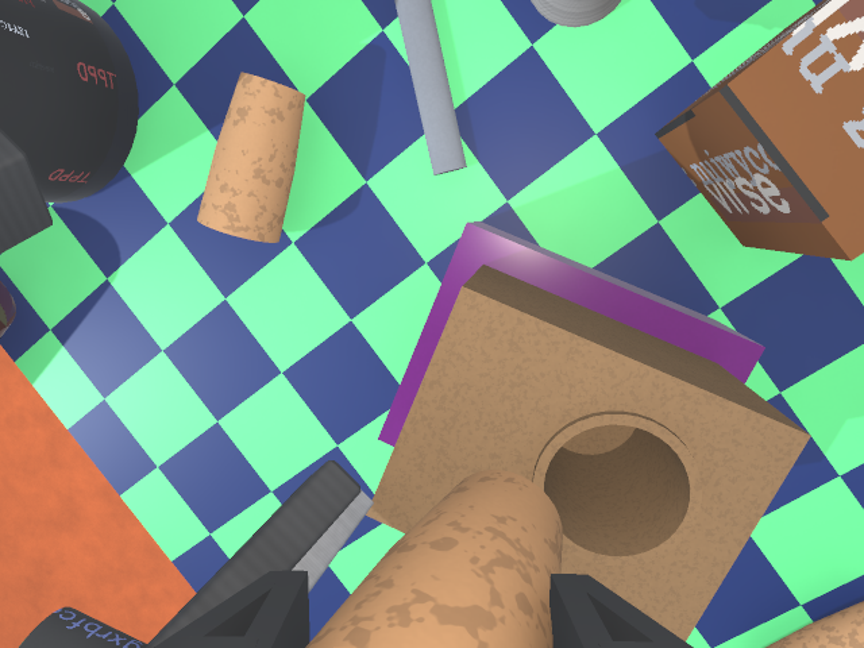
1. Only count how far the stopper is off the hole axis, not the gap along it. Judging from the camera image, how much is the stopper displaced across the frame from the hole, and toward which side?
16.9 mm toward the left
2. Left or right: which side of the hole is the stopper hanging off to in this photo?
left
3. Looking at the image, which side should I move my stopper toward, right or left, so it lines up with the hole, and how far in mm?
Right, 16.9 mm
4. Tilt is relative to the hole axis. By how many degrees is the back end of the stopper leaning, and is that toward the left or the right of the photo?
11°, toward the left.
